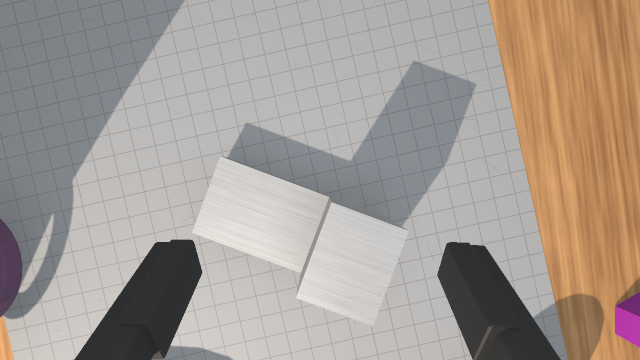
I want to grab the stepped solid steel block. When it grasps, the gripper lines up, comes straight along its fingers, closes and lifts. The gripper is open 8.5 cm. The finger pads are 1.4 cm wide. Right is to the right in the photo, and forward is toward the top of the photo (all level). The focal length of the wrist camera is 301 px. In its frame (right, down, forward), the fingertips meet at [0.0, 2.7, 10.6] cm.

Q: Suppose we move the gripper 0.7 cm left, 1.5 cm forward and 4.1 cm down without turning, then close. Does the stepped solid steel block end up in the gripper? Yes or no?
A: No
